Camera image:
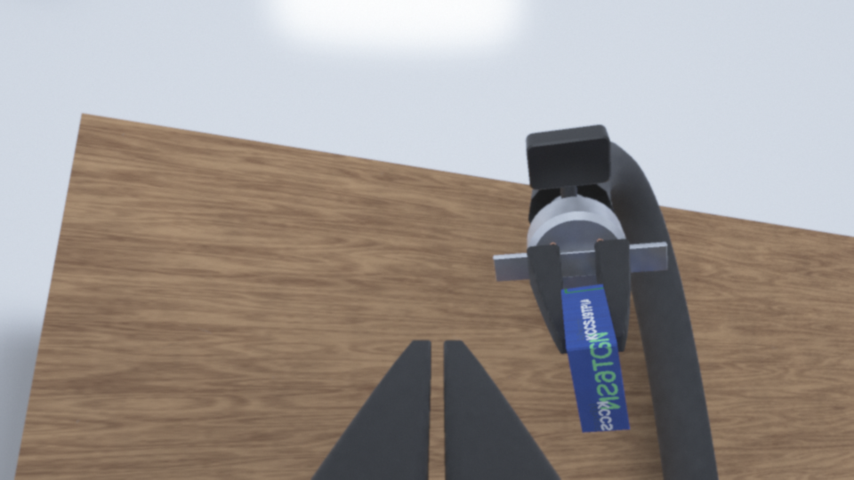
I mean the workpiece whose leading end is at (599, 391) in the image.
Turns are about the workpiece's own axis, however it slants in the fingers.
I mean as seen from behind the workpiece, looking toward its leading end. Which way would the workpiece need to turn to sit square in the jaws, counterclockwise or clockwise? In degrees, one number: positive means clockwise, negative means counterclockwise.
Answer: -5
